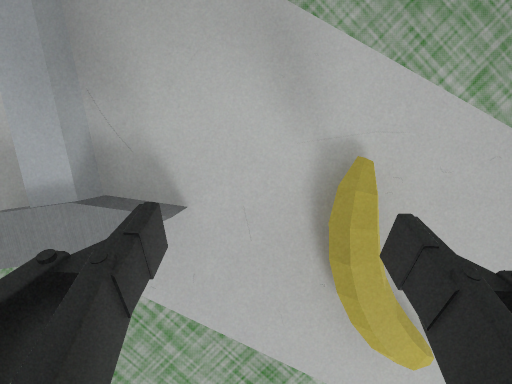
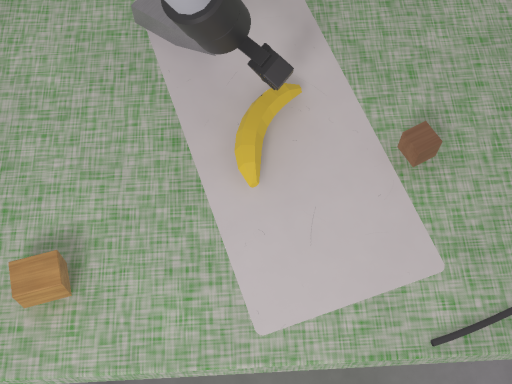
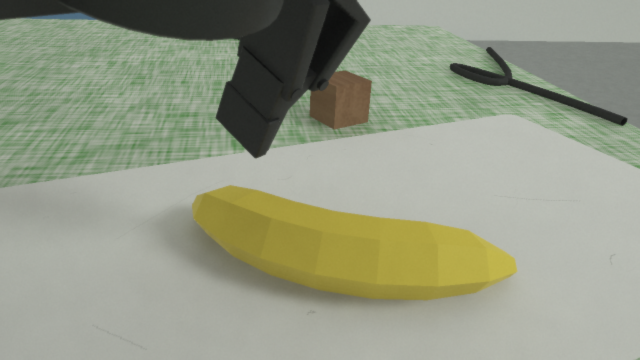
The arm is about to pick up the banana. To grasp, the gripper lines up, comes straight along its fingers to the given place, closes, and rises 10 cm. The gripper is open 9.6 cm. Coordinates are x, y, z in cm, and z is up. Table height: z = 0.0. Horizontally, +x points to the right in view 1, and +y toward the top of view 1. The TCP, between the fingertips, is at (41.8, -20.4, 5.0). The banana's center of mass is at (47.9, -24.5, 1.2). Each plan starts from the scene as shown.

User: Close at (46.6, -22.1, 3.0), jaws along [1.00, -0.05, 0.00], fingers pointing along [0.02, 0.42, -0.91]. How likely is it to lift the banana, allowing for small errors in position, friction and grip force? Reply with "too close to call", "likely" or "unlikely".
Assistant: too close to call

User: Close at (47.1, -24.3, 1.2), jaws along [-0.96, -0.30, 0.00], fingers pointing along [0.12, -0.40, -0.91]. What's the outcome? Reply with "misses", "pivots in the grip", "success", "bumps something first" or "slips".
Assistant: success

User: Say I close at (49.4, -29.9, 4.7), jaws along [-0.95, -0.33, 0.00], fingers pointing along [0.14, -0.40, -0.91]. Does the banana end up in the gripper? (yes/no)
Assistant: no
